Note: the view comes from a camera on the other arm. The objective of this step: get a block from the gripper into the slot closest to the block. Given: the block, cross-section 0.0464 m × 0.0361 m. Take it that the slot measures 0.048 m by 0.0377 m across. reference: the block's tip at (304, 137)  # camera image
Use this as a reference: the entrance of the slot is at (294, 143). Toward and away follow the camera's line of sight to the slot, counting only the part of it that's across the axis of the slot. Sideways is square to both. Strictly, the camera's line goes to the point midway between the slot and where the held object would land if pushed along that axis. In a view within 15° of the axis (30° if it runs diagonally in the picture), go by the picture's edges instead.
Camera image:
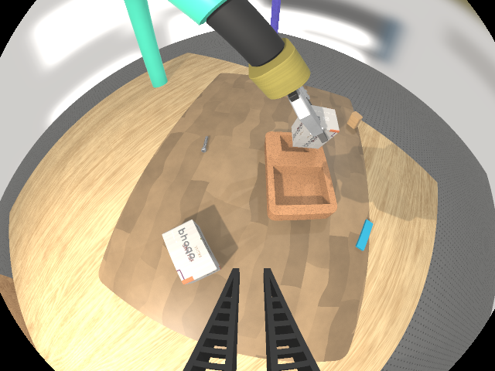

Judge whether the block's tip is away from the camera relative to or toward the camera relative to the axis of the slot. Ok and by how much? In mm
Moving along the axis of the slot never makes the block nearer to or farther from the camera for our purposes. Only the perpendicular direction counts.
Can't tell exactly from this view: probably between 2.0 mm away and 12.0 mm away. I'd look again from closer, or from another side.

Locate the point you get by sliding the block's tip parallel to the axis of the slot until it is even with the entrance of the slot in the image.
(302, 143)

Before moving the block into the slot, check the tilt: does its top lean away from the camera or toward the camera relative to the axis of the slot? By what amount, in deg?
16.1° toward

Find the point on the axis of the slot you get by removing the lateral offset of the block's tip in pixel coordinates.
(296, 138)

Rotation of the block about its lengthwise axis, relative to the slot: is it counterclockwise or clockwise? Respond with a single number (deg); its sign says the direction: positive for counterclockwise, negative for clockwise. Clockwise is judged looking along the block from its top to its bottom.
0.9

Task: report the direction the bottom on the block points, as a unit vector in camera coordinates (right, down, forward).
[-0.09, 0.21, 0.97]

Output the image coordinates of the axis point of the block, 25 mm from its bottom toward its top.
(310, 131)

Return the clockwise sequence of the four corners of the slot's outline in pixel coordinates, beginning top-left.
(279, 134), (305, 136), (309, 152), (281, 151)

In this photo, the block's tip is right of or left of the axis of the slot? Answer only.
Right

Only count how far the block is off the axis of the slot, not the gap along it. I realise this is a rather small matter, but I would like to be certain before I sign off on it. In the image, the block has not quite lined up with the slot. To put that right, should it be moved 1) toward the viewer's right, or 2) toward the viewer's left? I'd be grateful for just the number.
2

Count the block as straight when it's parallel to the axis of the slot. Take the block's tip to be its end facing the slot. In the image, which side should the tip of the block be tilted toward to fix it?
Right

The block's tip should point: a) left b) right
b

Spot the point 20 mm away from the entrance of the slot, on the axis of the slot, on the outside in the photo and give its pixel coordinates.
(296, 135)

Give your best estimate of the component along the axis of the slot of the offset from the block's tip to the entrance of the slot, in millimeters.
13.1
